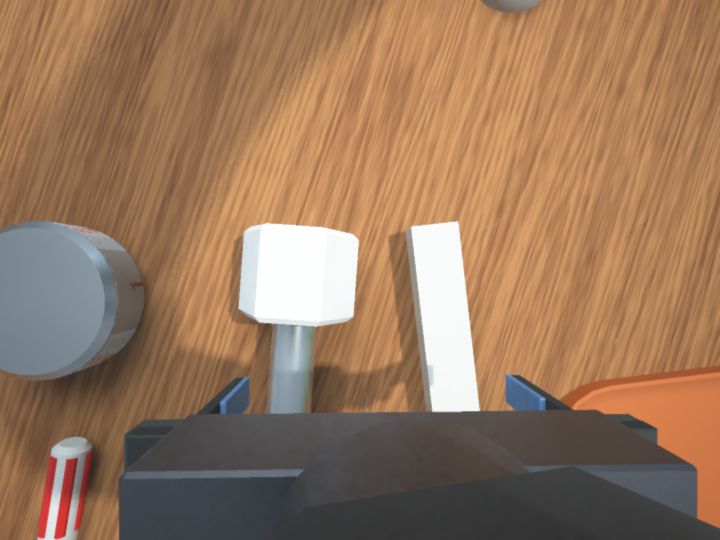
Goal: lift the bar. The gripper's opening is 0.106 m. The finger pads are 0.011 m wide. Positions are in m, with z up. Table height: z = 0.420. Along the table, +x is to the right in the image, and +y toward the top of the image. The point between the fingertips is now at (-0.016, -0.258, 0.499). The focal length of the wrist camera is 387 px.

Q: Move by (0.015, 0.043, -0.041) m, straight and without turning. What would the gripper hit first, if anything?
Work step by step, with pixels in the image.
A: Path of the gripper's tip: (378, 389) to (402, 282)
Height above the table: 0.079 m to 0.038 m
After 0.037 m, a finger hits the dumbbell at (279, 318).
Answer: The dumbbell

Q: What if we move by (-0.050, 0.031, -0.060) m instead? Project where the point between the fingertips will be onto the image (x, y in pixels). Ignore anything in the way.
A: (284, 301)

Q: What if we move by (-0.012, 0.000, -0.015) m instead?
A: (349, 379)
